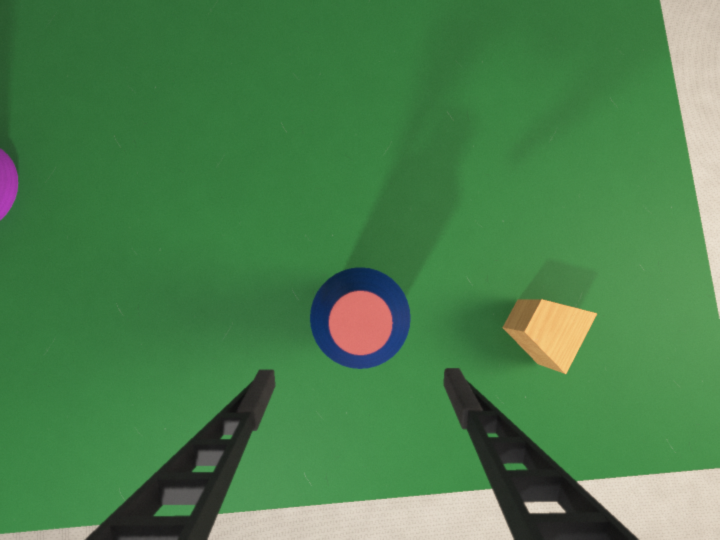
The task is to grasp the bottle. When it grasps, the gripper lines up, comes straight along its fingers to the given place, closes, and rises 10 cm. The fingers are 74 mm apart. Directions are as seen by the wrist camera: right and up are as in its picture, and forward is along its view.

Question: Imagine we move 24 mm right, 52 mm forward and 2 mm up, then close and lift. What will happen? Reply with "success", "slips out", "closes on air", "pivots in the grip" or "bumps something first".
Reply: bumps something first

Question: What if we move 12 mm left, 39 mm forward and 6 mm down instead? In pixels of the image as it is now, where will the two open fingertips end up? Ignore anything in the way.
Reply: (272, 365) and (404, 365)

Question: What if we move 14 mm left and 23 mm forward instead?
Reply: (260, 363) and (405, 362)

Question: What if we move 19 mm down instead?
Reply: (275, 420) and (443, 419)

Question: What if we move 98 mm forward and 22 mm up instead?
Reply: (309, 303) and (409, 303)
